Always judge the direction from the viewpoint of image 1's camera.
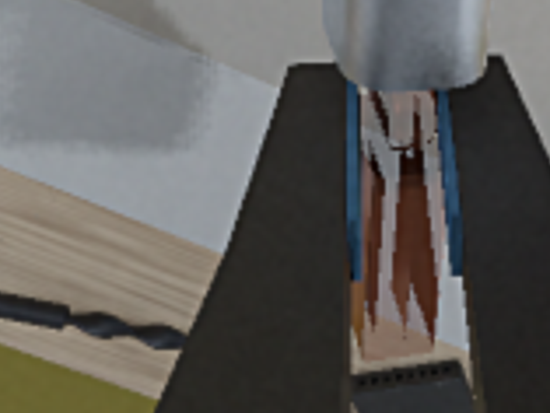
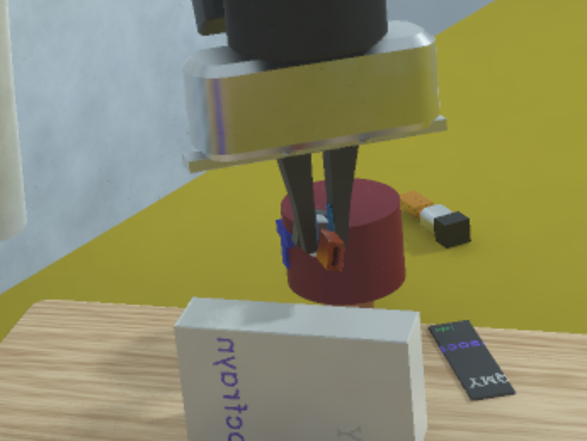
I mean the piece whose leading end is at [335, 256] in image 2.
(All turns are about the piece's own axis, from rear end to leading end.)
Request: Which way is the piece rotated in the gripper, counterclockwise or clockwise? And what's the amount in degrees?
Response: counterclockwise, 12°
